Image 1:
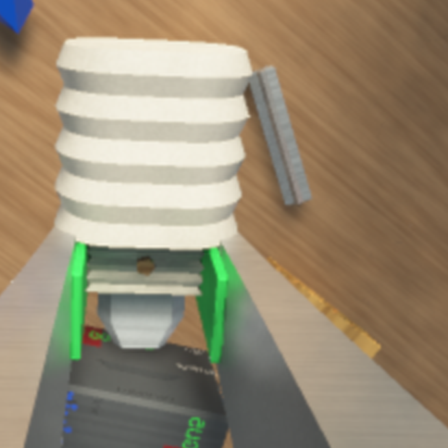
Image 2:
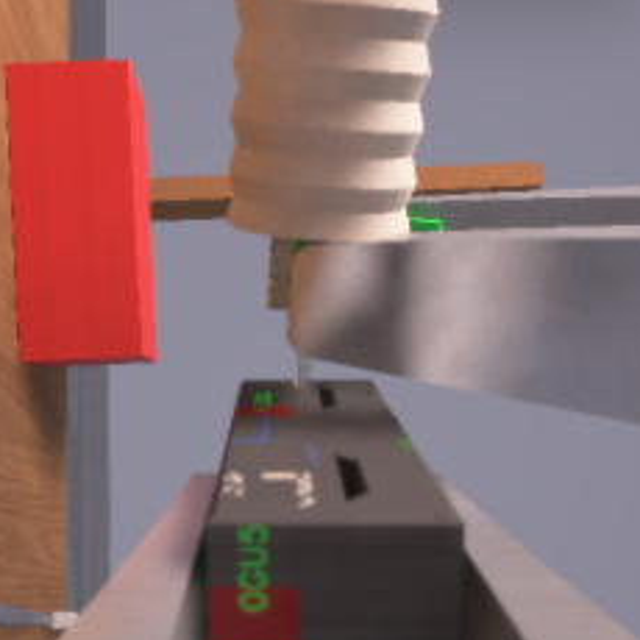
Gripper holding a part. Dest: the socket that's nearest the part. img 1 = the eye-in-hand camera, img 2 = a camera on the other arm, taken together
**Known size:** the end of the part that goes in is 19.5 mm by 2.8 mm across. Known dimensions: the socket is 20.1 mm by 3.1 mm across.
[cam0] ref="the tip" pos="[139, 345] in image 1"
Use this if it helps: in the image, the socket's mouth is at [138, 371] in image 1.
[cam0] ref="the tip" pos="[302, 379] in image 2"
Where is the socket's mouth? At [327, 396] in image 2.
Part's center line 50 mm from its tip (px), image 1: [150, 128]
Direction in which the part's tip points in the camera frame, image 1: [-0.05, 0.96, 0.26]
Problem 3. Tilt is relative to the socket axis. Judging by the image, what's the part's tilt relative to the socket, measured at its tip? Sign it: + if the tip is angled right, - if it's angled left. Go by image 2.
-4°
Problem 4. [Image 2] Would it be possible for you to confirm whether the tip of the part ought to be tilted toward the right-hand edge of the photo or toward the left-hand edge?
It ought to be tilted toward the right-hand edge.
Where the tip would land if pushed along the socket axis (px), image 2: [302, 397]
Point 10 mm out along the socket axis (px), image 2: [328, 344]
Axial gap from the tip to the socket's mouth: 3.5 mm
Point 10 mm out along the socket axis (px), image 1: [150, 330]
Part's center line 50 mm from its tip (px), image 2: [326, 97]
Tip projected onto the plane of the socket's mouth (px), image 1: [135, 359]
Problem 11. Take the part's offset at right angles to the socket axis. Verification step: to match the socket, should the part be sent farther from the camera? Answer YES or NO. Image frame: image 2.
YES
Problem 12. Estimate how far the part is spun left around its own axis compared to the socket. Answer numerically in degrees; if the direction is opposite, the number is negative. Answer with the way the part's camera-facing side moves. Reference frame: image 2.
0
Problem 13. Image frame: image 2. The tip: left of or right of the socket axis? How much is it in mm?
Left, 4.7 mm
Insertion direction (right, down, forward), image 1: [-0.24, 0.95, 0.19]
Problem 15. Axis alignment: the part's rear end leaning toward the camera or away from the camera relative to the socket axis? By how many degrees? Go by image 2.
Toward, 11 degrees
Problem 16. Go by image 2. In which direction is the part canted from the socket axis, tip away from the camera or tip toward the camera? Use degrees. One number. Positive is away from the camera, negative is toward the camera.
11
